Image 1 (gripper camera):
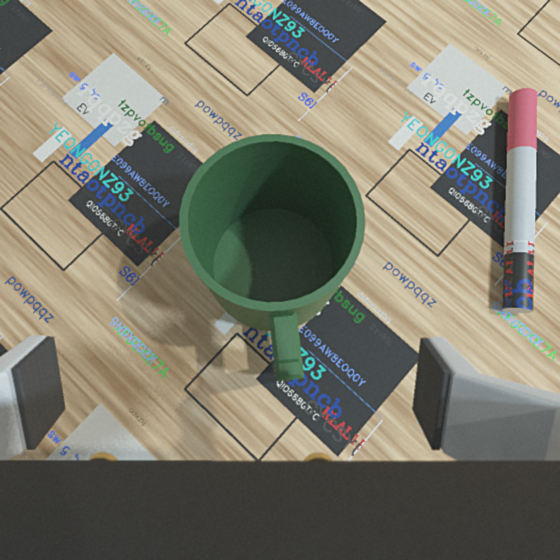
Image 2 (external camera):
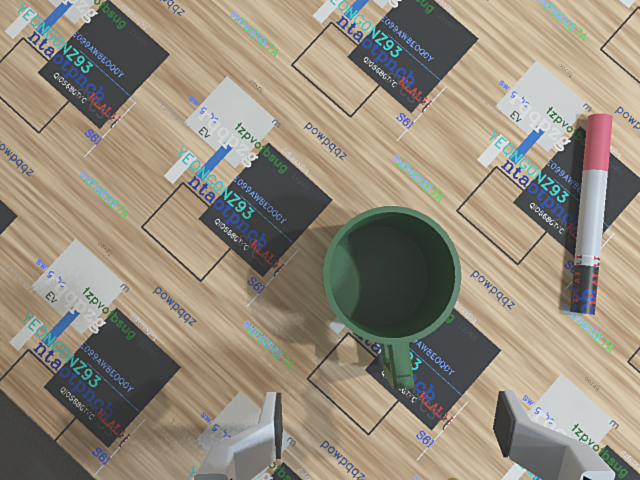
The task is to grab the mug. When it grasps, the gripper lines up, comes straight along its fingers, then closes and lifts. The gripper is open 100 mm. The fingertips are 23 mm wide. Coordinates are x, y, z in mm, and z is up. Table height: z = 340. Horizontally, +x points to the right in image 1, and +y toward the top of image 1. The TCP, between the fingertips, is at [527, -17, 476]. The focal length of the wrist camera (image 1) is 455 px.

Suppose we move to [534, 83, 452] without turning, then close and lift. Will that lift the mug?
No
